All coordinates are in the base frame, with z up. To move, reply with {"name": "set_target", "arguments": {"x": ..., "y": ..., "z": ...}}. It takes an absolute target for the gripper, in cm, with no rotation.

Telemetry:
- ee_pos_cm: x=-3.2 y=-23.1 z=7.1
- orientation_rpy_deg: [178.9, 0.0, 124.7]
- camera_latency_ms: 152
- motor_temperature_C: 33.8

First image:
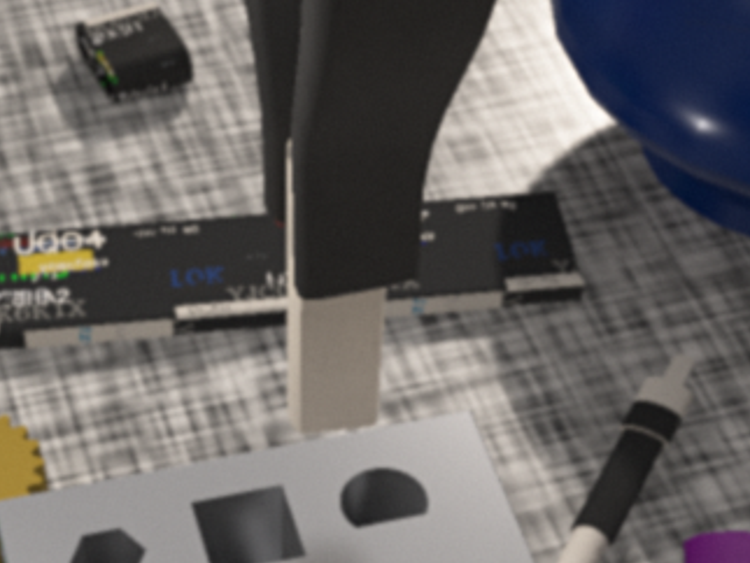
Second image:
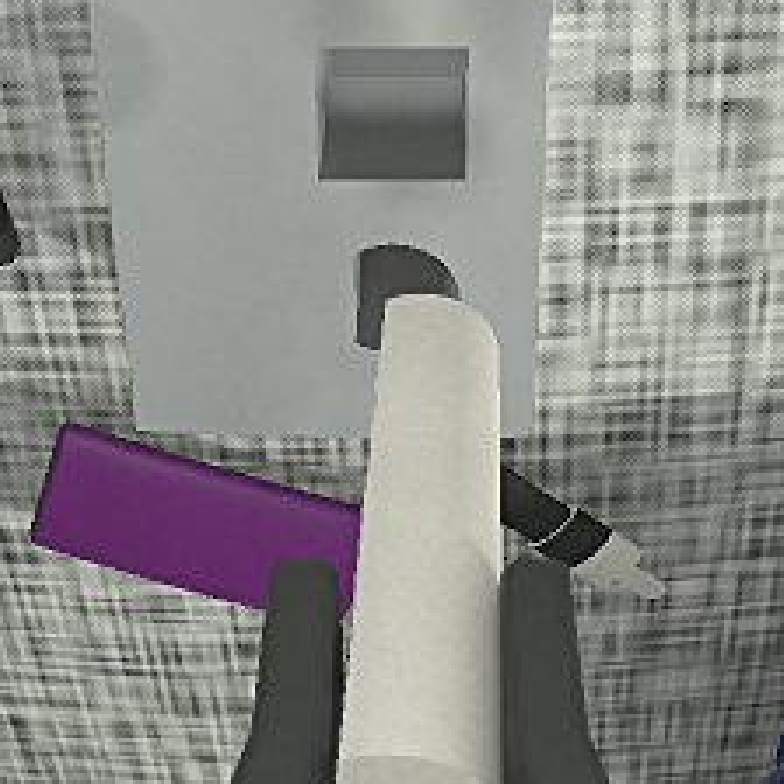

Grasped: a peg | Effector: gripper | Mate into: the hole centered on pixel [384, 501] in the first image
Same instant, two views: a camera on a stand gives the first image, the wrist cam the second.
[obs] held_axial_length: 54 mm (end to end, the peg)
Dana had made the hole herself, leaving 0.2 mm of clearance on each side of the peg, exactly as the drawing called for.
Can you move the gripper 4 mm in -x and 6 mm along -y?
{"name": "set_target", "arguments": {"x": -3.6, "y": -23.7, "z": 7.1}}

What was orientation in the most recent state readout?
[178.9, 0.0, 124.7]

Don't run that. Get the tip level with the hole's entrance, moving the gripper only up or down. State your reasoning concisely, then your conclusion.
Now at x=-3.2 y=-23.1 z=7.1
Move by x=0.0 y=0.0 z=-2.1
x: -3.2 + 0.0 = -3.2
y: -23.1 + 0.0 = -23.1
z: 7.1 - 2.1 = 5.0
=> {"name": "set_target", "arguments": {"x": -3.2, "y": -23.1, "z": 5.0}}
